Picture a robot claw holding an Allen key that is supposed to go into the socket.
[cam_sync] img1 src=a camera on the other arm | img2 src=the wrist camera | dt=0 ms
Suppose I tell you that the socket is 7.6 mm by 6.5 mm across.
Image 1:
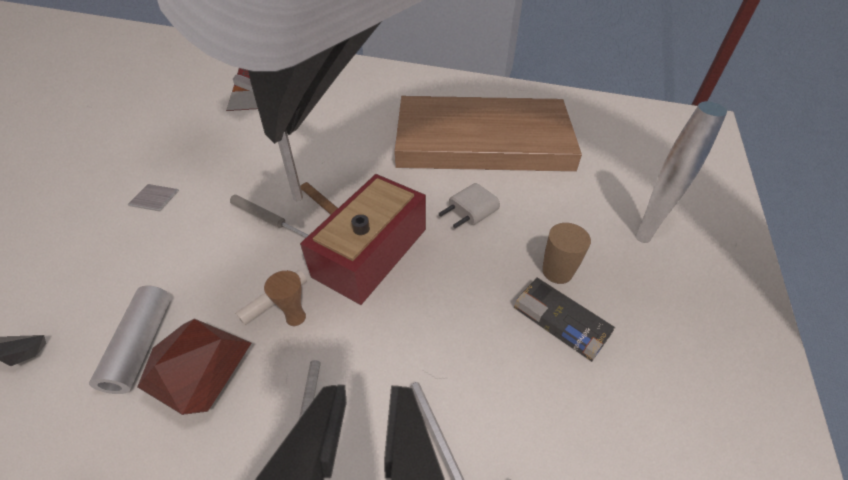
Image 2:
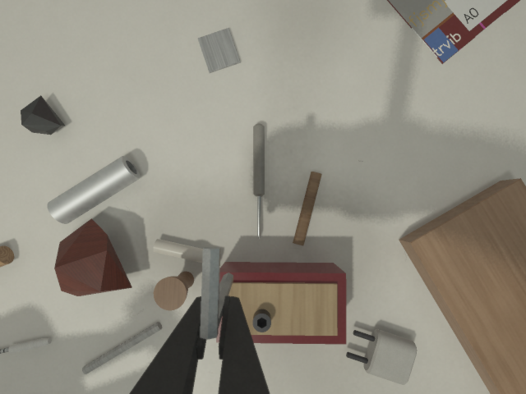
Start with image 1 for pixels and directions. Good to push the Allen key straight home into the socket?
Not yet. Swing the Allen key's back end 2 degrees closer to the camera, pivoting on its leading end. Move the Allen key 38.8 mm right and 12.9 mm closer to the camera. Then slide it straight in.
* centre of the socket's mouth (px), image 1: [359, 220]
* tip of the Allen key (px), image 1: [298, 198]
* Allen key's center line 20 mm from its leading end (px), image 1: [292, 176]
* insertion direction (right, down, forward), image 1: [-0.01, 0.67, 0.75]
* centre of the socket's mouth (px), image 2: [261, 322]
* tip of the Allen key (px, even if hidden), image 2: [228, 277]
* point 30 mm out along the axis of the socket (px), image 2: [261, 342]
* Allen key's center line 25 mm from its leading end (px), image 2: [224, 287]
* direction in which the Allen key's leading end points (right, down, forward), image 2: [-0.03, 0.05, 1.00]
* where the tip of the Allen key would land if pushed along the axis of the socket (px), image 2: [232, 270]
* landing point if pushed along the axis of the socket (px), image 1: [304, 219]
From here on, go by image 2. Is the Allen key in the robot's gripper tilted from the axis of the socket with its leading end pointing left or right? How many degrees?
2 degrees left
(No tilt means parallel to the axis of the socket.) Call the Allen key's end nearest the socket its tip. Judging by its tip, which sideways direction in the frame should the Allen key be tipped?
Right
